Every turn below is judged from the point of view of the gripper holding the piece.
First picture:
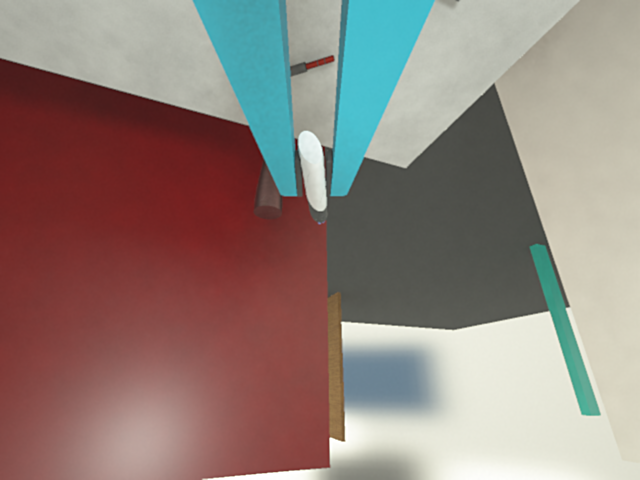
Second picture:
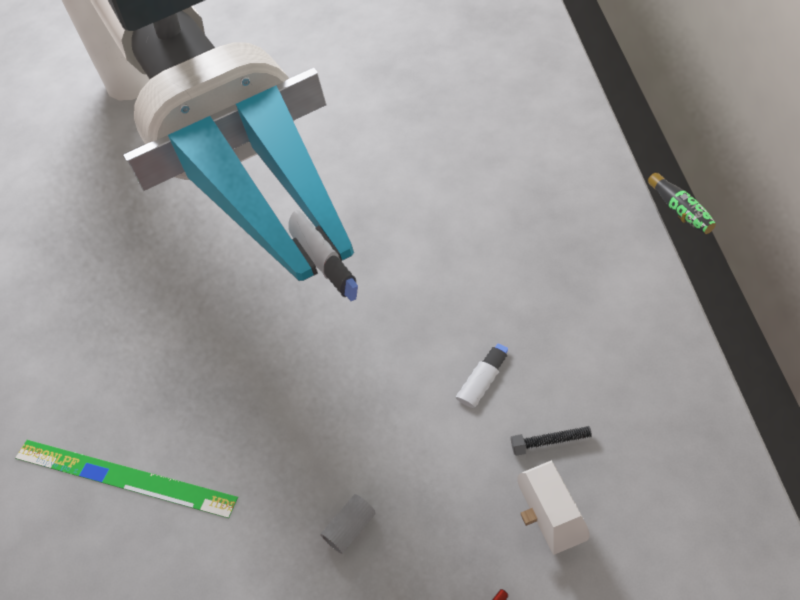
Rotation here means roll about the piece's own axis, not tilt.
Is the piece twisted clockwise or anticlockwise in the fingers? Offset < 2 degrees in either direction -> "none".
Anticlockwise
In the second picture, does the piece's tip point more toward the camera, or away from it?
Toward
